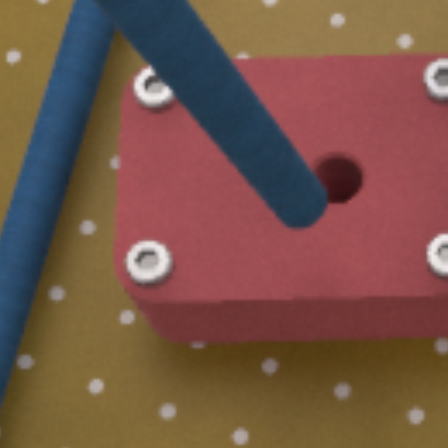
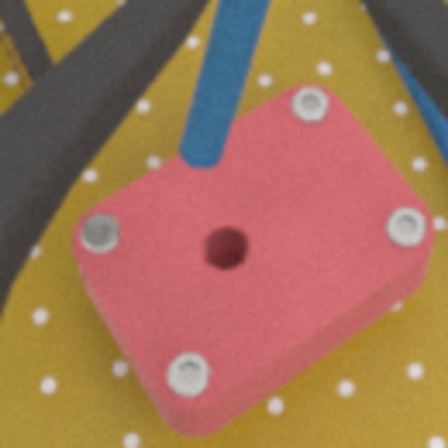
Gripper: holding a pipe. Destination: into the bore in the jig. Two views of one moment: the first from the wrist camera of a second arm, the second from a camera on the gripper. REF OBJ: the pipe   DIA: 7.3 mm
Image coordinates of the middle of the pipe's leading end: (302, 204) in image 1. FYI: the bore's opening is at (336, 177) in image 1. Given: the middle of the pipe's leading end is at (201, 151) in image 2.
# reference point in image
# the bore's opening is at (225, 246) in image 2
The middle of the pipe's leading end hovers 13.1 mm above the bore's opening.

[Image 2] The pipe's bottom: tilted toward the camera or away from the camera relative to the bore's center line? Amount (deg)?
toward, 6°
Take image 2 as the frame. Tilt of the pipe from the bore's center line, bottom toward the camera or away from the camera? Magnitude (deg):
toward, 6°
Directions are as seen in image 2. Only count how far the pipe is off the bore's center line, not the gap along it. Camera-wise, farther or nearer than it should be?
Farther
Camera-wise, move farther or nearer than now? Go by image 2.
Nearer
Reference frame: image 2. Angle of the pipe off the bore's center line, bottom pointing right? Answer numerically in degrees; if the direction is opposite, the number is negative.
-13
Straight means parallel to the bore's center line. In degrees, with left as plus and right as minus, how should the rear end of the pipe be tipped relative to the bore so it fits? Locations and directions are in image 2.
+13°
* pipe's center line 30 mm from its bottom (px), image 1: (195, 68)
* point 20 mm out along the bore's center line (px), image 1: (318, 96)
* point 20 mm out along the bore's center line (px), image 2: (221, 195)
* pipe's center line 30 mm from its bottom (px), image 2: (233, 38)
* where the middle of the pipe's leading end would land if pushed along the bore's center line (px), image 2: (205, 185)
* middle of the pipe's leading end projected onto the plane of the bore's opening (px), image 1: (315, 249)
